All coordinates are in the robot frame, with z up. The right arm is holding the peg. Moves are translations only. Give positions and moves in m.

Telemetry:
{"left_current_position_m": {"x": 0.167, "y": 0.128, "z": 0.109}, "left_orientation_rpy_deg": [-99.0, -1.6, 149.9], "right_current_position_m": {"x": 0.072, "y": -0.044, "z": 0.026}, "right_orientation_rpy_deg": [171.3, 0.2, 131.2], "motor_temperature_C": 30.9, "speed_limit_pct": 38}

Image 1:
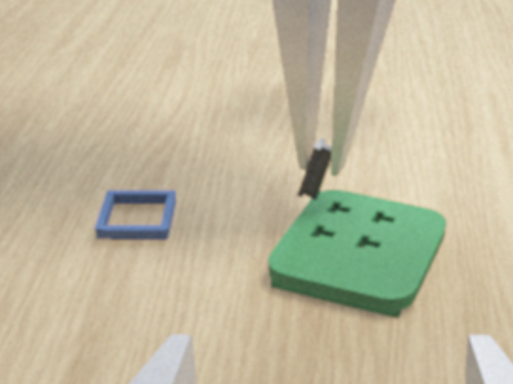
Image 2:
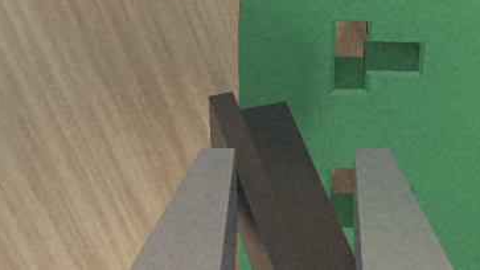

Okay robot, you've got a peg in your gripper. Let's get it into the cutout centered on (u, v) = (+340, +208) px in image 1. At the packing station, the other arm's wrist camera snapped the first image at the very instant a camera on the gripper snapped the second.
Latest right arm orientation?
[171.3, 0.2, 131.2]

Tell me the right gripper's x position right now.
0.072
